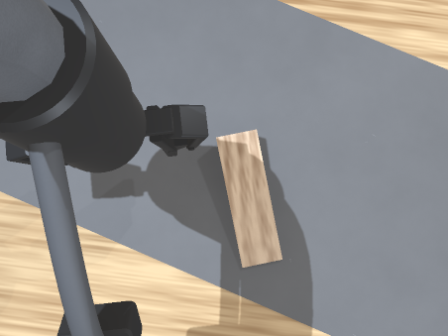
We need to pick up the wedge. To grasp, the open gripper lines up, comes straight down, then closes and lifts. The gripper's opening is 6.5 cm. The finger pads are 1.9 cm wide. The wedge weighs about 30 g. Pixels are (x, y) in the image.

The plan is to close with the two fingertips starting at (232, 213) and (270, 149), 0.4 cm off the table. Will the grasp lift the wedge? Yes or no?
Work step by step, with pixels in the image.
Way in: a finger hits the wedge at (231, 213).
Answer: No
